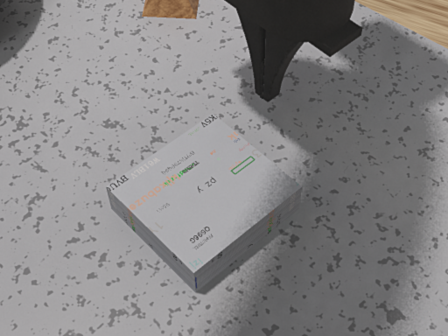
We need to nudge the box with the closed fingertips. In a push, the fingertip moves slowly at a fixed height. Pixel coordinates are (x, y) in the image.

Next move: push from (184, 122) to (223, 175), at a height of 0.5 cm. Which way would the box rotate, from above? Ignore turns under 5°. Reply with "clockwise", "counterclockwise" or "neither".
clockwise
